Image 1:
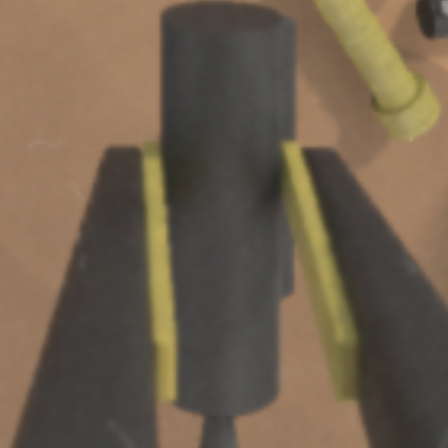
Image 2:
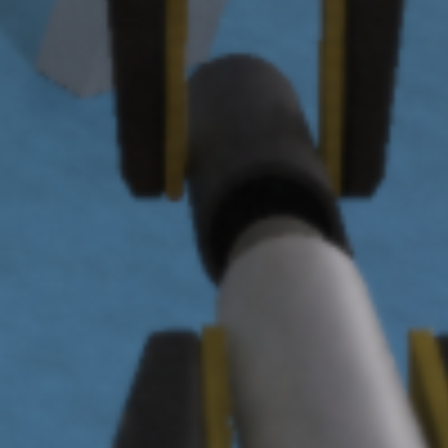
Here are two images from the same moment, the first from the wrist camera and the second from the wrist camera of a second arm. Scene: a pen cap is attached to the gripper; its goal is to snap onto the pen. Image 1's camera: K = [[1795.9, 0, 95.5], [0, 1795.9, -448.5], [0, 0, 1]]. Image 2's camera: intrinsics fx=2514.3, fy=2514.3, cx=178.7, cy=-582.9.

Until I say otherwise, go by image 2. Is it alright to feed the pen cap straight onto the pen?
Yes. It's lined up and straight, so push it straight on.
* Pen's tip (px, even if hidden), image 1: (219, 406)
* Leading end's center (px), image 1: (218, 389)
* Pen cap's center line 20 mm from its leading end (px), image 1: (220, 159)
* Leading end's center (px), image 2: (270, 237)
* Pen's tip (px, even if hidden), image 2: (273, 244)
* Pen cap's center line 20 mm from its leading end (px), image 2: (249, 158)
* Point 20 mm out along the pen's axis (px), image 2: (251, 163)
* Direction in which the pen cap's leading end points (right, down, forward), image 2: [0.05, -0.01, -1.00]
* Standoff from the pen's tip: 2 mm
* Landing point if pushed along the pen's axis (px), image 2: (272, 244)
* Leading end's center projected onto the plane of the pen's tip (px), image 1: (218, 406)
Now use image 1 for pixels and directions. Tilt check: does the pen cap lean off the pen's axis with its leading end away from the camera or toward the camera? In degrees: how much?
0°
